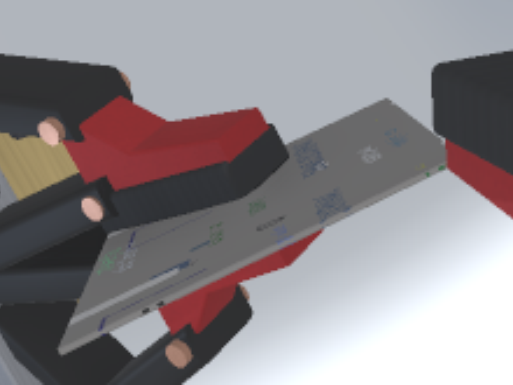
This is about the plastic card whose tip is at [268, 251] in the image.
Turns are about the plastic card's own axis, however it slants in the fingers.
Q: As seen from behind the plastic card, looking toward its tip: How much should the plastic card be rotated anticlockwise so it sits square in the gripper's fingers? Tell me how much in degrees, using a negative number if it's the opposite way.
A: -5

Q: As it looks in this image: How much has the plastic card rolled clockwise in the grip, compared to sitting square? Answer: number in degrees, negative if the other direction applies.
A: 5
